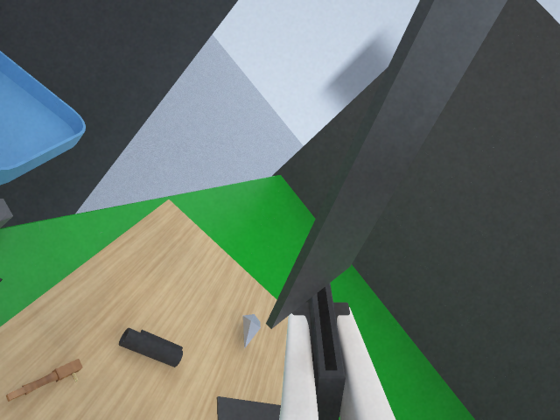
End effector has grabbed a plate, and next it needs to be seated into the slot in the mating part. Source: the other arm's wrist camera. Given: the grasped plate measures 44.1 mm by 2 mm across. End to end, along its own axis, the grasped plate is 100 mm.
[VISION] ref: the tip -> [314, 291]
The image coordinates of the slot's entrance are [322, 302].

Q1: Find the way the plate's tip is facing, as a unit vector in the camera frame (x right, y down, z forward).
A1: [-0.33, 0.81, 0.49]
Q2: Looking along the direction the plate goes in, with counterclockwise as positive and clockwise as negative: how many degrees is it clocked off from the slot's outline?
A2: -39°
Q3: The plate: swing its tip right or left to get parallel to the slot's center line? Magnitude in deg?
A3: Right, 19°
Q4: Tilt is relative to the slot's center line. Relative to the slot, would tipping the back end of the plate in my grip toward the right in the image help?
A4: No
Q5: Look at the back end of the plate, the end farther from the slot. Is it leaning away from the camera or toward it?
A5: Away
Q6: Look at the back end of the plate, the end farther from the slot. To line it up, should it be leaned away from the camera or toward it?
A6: Toward it
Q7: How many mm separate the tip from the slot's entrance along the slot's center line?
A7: 5.1 mm
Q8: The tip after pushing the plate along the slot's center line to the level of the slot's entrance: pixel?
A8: [313, 303]
